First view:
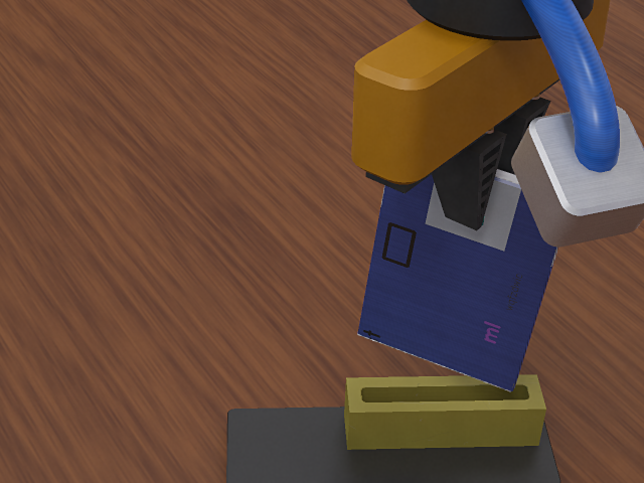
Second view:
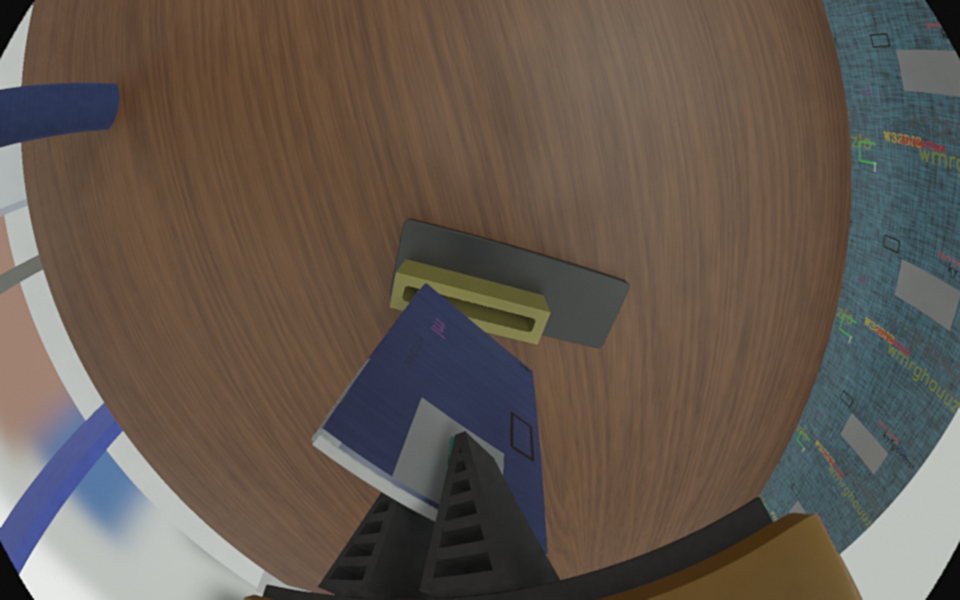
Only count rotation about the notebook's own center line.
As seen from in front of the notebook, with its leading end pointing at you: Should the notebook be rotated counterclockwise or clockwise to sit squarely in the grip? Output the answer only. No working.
counterclockwise
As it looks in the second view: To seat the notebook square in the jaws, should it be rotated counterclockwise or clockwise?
clockwise
